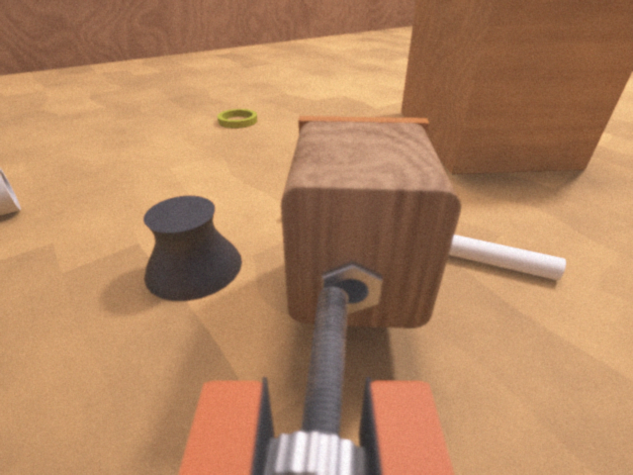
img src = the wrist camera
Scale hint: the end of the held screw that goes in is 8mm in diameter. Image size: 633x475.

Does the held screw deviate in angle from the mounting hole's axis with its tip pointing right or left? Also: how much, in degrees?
3 degrees right
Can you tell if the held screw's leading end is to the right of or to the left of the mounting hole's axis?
Left
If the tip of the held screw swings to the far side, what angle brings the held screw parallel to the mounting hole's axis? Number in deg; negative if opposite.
4
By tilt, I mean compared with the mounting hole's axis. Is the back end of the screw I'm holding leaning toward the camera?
No.
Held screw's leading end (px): [333, 296]
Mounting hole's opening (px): [351, 291]
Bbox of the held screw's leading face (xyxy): [319, 286, 347, 305]
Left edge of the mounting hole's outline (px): [333, 291]
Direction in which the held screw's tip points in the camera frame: [0.11, -0.64, 0.76]
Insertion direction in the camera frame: [0.06, -0.59, 0.80]
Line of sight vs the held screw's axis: 50 degrees
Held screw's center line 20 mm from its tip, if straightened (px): [331, 361]
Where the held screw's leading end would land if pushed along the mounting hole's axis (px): [333, 291]
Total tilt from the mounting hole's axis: 5 degrees
